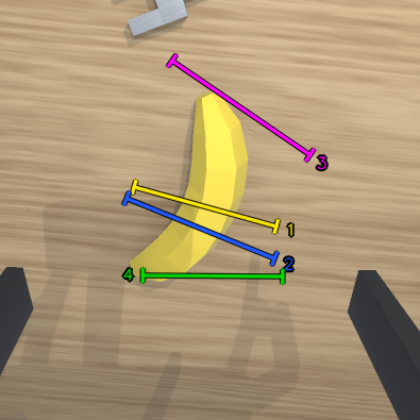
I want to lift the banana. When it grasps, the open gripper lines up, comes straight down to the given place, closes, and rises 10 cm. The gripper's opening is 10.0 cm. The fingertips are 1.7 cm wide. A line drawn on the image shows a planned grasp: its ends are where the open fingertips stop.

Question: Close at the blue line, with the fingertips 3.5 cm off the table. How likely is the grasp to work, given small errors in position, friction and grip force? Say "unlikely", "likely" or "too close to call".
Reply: unlikely
